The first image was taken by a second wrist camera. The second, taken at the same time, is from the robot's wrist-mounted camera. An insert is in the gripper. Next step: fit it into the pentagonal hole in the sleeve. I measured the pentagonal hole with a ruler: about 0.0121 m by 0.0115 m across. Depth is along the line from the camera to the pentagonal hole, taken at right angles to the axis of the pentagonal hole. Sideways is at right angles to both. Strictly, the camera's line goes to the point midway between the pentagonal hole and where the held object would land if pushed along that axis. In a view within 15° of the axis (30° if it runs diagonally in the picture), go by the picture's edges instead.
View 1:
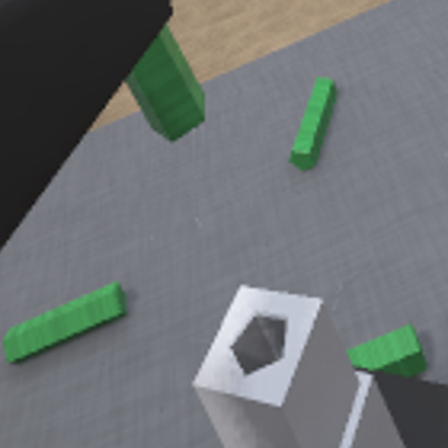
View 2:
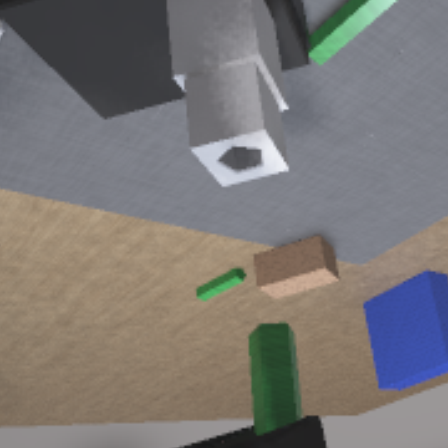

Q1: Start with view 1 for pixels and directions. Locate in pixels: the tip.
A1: [182, 118]

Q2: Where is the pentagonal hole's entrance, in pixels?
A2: [259, 340]

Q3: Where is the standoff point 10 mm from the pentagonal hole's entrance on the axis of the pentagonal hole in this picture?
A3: [239, 300]

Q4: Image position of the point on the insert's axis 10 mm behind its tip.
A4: [159, 77]

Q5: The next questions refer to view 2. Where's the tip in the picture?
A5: [271, 330]

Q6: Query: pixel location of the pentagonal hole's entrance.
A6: [242, 159]

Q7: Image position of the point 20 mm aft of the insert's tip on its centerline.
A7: [278, 408]

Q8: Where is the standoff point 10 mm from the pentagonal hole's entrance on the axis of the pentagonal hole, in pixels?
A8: [246, 192]

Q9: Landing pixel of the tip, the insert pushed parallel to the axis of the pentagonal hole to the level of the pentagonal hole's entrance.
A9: [251, 171]

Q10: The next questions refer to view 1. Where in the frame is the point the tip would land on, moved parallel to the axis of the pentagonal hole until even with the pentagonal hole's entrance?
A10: [272, 310]

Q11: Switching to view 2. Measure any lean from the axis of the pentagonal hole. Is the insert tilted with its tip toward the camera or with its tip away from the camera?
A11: It's tilted 5° with its tip away from the camera.

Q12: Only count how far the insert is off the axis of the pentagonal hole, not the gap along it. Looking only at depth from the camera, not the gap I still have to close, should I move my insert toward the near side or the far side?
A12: Toward the near side.

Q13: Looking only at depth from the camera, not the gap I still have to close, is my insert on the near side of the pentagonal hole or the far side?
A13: It's on the far side.

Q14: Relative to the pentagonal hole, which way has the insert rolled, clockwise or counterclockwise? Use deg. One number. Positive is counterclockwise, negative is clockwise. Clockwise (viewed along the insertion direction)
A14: 13
